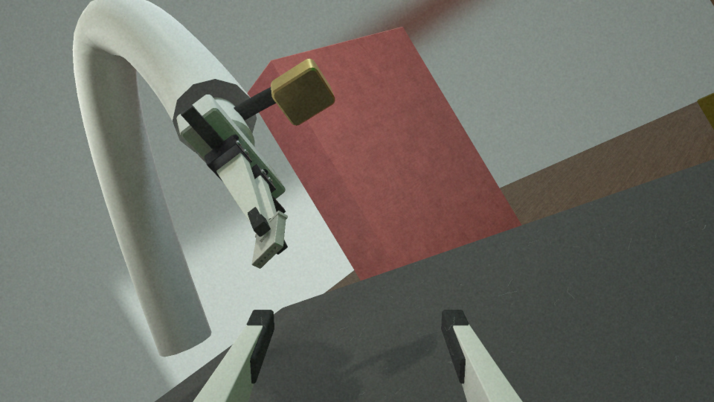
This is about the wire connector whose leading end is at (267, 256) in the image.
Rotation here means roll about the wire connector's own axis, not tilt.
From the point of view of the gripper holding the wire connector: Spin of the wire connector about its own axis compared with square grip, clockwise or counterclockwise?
Clockwise
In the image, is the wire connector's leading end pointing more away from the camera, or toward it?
Toward
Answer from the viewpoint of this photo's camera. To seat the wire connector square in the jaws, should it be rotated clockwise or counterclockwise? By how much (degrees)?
20.5° clockwise
